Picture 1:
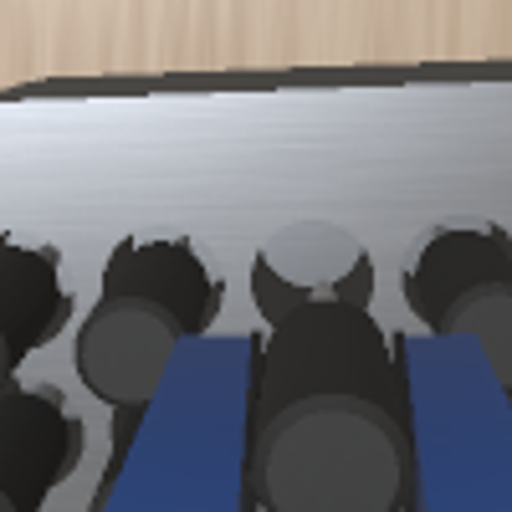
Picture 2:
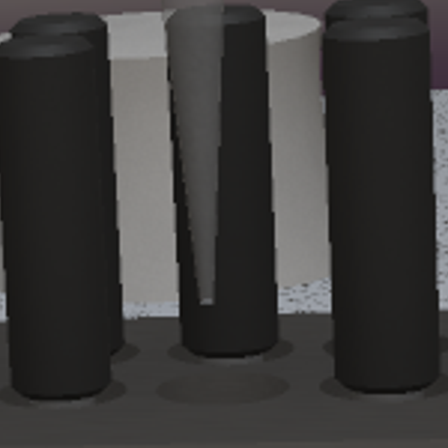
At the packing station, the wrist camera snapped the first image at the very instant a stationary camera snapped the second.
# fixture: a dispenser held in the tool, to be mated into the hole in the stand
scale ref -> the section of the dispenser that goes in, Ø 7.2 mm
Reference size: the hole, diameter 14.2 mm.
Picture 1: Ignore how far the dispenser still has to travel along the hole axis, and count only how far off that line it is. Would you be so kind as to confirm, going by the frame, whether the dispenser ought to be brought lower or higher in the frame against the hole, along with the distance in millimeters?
Lower, 1.1 mm
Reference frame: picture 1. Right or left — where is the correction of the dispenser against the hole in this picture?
Left
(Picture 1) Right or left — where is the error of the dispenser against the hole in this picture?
Right
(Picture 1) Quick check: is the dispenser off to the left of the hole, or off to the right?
It's off to the right.
